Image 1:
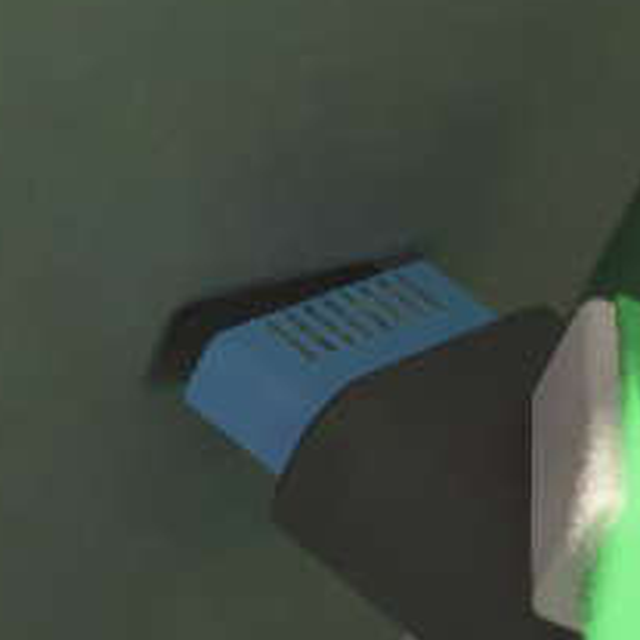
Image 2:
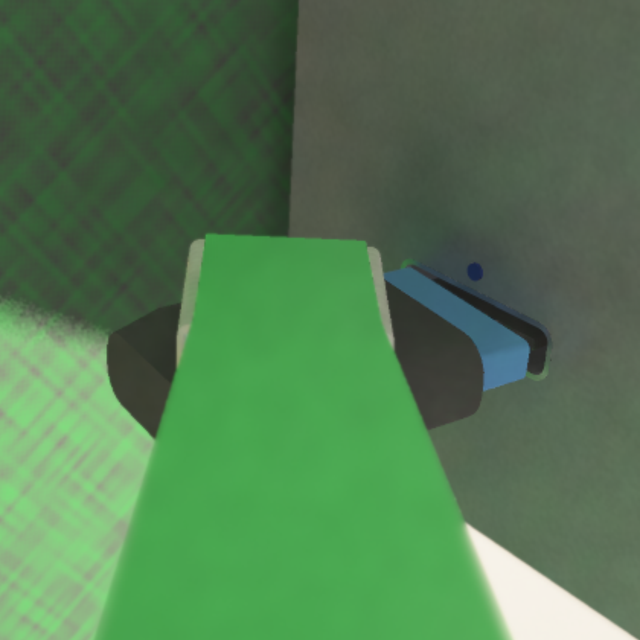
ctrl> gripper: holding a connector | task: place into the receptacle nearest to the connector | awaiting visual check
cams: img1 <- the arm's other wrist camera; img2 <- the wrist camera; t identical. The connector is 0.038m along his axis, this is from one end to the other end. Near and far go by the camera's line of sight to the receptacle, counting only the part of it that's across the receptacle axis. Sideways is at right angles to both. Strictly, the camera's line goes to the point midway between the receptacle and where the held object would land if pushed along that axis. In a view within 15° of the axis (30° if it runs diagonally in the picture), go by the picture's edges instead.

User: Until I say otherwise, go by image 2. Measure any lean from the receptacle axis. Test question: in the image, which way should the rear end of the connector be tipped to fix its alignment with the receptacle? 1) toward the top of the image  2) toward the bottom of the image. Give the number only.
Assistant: 2
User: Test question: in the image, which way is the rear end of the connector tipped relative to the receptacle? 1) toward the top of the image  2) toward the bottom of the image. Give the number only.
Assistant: 1
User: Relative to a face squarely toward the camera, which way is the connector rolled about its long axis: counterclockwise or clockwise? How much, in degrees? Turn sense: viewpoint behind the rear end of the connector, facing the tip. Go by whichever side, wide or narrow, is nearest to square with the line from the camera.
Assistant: clockwise, 35 degrees
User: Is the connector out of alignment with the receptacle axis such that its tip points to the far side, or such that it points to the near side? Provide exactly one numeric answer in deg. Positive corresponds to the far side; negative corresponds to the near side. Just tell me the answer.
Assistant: -4
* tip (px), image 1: [308, 325]
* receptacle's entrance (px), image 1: [295, 312]
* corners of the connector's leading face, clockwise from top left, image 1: [210, 332], [426, 254], [394, 319], [176, 403]
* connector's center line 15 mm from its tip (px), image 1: [521, 488]
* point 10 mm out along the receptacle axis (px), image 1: [424, 423]
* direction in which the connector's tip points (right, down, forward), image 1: [-0.77, -0.55, 0.33]
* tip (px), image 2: [464, 320]
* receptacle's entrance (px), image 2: [471, 317]
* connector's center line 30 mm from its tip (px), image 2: [226, 386]
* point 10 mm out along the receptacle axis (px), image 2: [404, 341]
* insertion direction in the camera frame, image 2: [0.79, -0.26, 0.56]
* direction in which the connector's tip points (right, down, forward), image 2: [0.84, -0.22, 0.49]
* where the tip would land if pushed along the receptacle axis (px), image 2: [471, 317]
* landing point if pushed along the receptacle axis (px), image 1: [294, 312]
